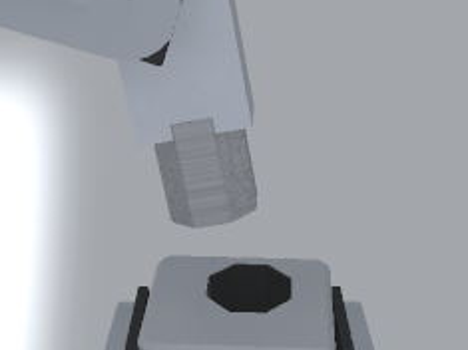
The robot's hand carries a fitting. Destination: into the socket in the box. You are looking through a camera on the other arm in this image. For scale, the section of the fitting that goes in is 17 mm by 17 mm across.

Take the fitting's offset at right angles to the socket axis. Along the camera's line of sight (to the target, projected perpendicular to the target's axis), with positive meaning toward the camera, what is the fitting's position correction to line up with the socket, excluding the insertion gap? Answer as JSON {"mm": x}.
{"mm": -1.5}
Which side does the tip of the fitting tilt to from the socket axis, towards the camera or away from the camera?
towards
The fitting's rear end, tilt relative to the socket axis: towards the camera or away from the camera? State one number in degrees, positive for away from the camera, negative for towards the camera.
9
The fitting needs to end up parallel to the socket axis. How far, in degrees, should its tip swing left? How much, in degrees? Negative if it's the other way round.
10
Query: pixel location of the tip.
(215, 210)
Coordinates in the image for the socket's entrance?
(249, 287)
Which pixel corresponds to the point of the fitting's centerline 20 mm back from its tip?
(195, 113)
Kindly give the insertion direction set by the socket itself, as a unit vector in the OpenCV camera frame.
[0.00, 0.88, 0.47]
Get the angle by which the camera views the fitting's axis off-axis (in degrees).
70
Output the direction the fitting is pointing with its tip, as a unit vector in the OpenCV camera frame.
[0.18, 0.93, 0.32]
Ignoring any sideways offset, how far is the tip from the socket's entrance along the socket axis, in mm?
19.4 mm
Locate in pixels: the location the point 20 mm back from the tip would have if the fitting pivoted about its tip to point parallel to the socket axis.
(213, 117)
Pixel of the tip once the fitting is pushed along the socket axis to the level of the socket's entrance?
(217, 291)
